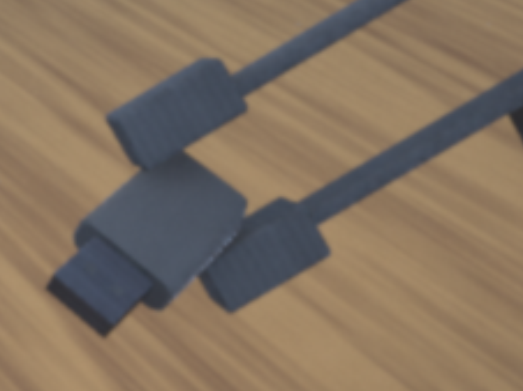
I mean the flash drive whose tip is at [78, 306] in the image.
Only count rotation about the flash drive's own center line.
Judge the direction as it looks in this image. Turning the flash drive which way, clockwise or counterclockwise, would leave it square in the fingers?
Clockwise

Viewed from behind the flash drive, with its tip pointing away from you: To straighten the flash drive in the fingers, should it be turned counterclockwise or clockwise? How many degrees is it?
Counterclockwise, 29°
